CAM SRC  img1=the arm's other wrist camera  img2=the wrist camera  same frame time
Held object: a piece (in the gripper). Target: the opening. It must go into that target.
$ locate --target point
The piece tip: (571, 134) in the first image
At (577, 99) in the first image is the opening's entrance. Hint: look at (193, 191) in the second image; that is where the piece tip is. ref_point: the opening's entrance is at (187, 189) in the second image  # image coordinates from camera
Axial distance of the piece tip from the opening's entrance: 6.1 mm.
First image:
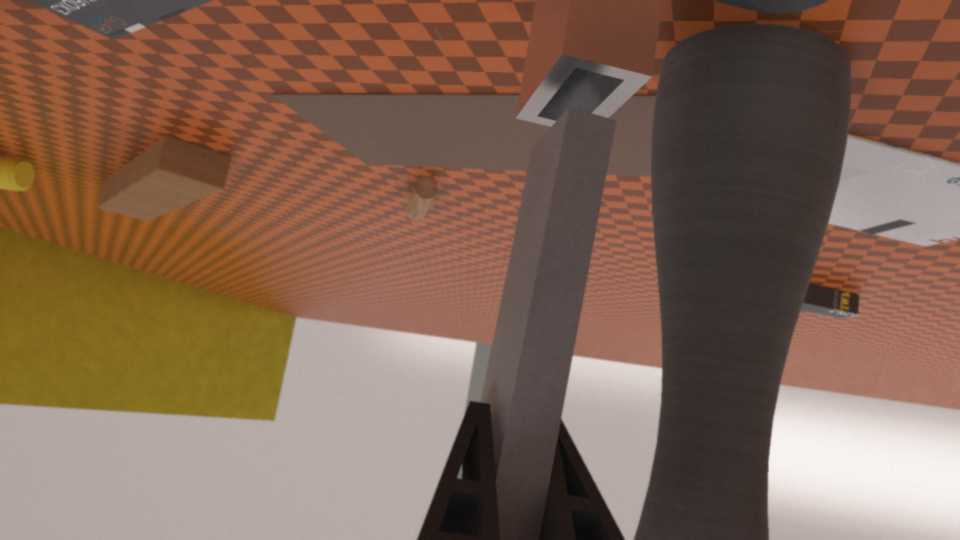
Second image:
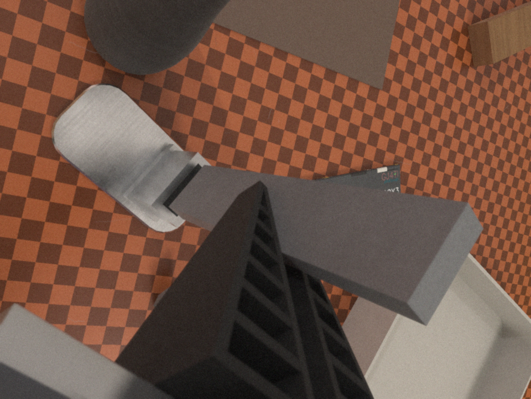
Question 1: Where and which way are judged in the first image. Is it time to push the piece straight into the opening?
No. Tilt the piece's back end 2° right, pivoting on its tip. Then slide it straight in.

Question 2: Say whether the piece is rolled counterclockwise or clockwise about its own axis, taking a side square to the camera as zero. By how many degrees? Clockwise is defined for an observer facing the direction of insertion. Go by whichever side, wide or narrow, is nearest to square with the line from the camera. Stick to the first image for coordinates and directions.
14° clockwise
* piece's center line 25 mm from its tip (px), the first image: (541, 285)
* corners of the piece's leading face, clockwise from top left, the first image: (569, 107), (616, 120), (572, 157), (532, 147)
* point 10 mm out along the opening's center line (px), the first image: (568, 157)
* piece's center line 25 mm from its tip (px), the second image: (223, 200)
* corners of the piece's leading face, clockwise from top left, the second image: (204, 164), (217, 177), (182, 219), (168, 206)
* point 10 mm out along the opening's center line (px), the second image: (197, 192)
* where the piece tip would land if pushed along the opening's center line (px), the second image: (187, 190)
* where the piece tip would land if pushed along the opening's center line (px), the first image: (576, 99)
